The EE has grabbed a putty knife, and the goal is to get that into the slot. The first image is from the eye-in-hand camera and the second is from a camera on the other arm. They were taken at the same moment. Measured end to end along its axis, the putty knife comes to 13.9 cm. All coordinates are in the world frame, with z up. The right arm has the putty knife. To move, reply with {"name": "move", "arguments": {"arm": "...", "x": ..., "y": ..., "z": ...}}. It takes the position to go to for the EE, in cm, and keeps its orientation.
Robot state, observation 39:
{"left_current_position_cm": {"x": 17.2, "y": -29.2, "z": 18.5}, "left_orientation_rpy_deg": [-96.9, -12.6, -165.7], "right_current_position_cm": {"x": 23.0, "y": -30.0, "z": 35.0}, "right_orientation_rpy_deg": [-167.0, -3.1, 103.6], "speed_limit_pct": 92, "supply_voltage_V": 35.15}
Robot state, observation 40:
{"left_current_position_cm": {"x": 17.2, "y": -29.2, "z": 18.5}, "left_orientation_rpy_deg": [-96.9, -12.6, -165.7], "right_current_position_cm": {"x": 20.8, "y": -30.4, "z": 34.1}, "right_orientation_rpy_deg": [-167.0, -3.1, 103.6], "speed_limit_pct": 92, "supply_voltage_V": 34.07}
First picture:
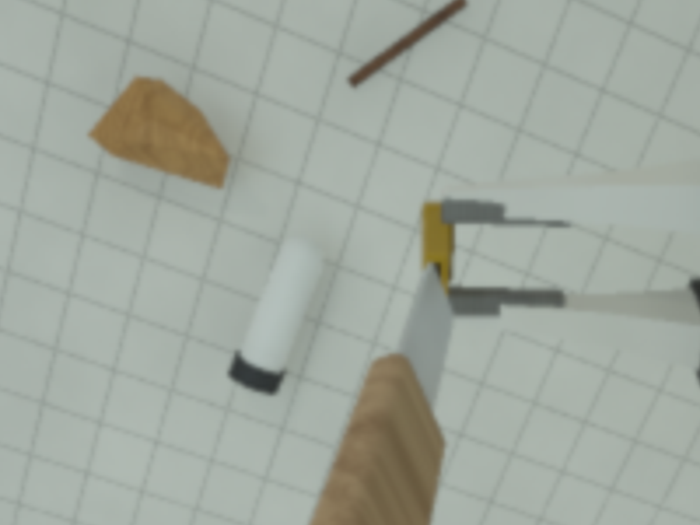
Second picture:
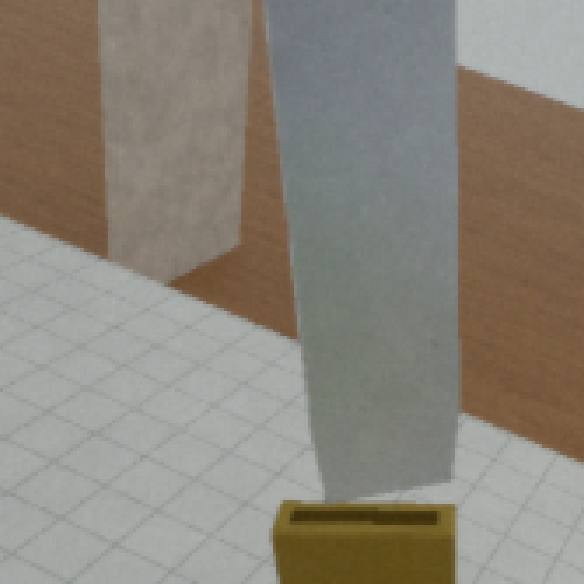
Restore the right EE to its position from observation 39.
{"name": "move", "arguments": {"arm": "right", "x": 23.0, "y": -30.0, "z": 35.0}}
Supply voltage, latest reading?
34.07 V
